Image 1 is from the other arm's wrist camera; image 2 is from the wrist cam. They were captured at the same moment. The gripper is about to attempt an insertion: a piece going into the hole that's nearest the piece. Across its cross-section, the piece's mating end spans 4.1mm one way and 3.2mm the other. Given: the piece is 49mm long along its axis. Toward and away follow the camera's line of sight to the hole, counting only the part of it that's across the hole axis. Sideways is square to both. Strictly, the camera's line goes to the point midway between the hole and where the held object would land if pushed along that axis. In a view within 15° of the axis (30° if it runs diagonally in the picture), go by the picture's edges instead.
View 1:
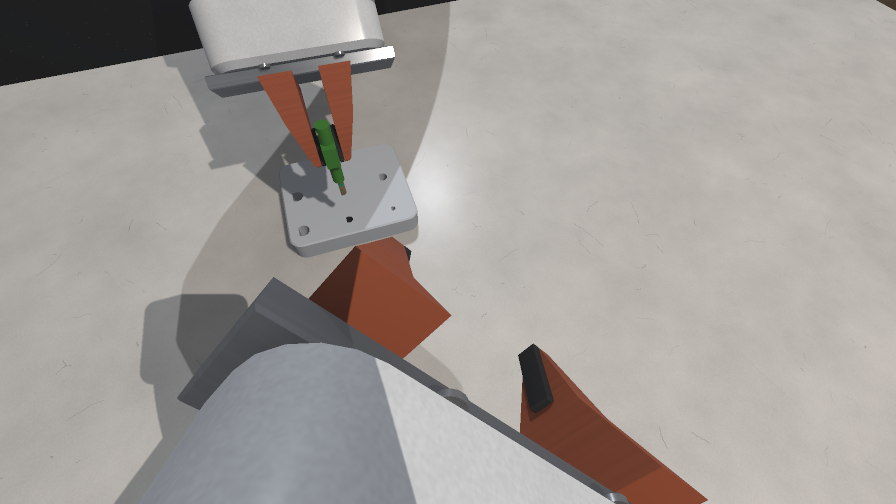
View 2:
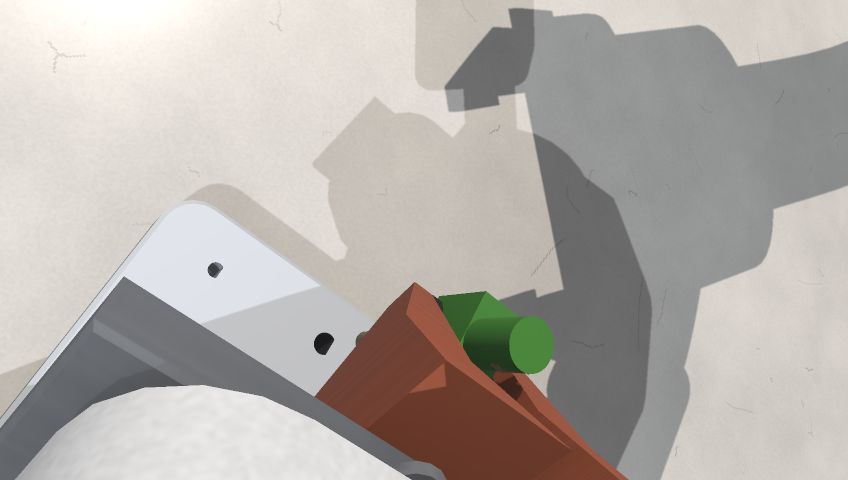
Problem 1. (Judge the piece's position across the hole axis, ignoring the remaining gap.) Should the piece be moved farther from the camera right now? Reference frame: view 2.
Yes

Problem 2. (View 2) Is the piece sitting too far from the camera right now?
No
